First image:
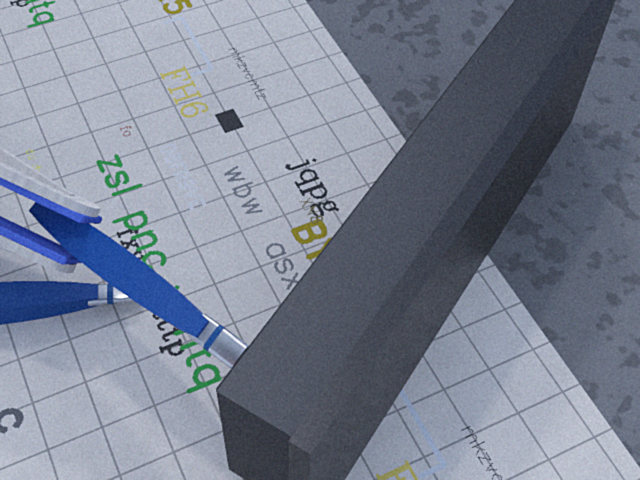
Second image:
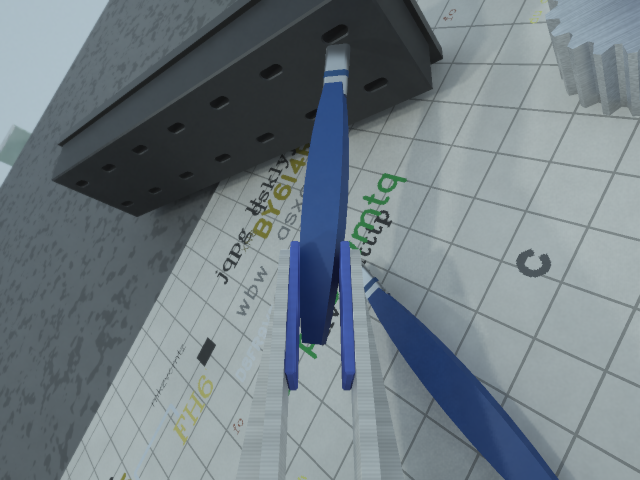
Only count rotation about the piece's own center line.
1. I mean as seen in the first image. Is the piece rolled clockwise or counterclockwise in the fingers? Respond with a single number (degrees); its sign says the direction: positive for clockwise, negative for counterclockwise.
16.4

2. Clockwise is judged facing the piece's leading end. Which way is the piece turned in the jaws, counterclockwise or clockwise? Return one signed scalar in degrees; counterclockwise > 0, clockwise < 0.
-16.4

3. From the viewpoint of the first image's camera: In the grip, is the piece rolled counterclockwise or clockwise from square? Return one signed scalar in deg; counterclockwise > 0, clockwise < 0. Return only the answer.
-16.4
